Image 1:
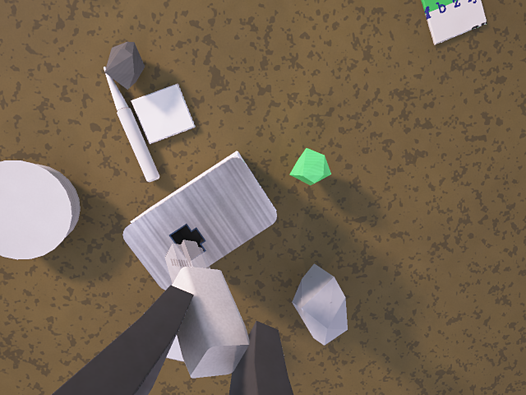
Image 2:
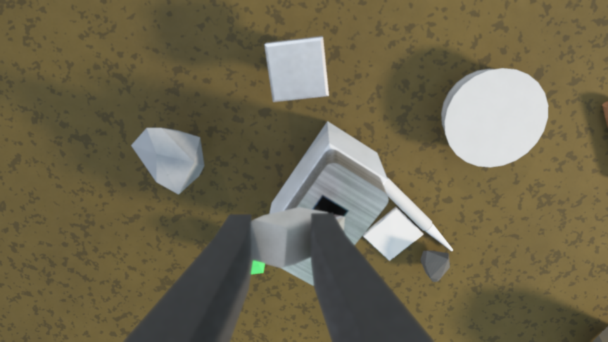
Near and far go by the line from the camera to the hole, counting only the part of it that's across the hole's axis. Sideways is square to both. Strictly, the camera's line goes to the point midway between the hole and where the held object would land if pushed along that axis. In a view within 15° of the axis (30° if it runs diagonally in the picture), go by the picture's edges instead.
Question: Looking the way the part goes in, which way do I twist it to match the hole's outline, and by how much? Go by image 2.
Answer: Clockwise, 33°
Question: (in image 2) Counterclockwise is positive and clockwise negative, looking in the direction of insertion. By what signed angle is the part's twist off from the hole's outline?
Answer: +33°
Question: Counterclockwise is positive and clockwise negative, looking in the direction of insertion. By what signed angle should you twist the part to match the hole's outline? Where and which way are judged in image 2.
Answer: -33°
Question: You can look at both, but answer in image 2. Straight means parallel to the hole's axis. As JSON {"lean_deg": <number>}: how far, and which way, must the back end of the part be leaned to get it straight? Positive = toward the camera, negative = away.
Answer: {"lean_deg": -20}
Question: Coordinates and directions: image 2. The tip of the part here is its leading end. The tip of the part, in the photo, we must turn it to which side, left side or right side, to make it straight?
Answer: left
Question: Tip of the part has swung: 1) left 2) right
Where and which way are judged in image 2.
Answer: 2
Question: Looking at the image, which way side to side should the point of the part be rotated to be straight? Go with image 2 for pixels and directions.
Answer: Left
